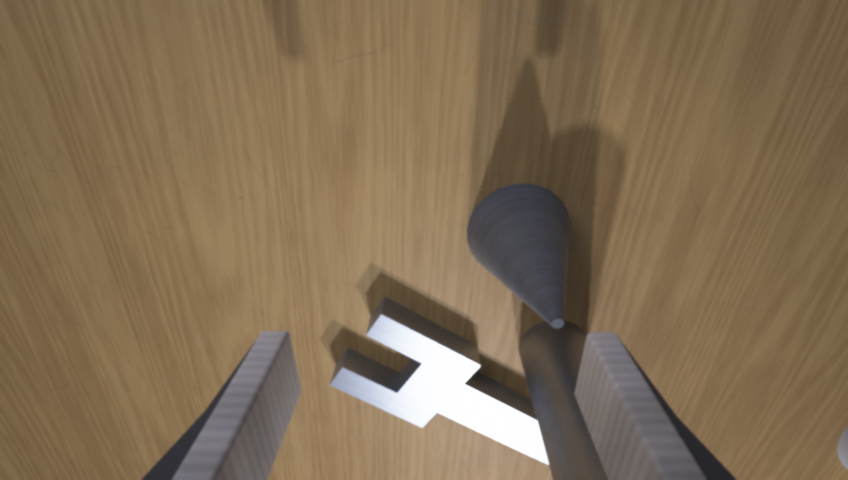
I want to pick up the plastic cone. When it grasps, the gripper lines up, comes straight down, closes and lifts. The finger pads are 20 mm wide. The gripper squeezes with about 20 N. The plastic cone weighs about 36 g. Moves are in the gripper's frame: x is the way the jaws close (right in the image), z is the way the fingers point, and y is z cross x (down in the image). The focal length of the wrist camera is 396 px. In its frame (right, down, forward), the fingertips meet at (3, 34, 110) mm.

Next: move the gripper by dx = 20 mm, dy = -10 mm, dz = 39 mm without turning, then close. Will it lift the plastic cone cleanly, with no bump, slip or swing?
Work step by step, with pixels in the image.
Open fingertips: (380, 261) and (604, 261)
Their height above the table: 41 mm
Way in: clear.
The fingers overlap it by 24 mm from their tips.
Width at the pads: 18 mm
Once gripped, the pads press on it about 20° from head-on.
Weight: about 36 g
Center of mass: (526, 250), 3 mm horizontally from the middle of where it's gripped
The pads can hold that.
Answer: Yes.

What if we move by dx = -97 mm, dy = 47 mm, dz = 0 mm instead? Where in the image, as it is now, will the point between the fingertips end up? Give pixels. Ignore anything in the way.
(150, 466)

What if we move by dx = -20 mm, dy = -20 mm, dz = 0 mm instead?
(359, 304)

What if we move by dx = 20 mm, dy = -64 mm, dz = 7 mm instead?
(527, 122)

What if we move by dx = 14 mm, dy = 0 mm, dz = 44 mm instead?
(473, 278)

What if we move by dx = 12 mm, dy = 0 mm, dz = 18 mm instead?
(475, 322)

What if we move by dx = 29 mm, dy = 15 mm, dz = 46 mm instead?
(510, 309)

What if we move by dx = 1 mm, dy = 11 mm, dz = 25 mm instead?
(438, 337)
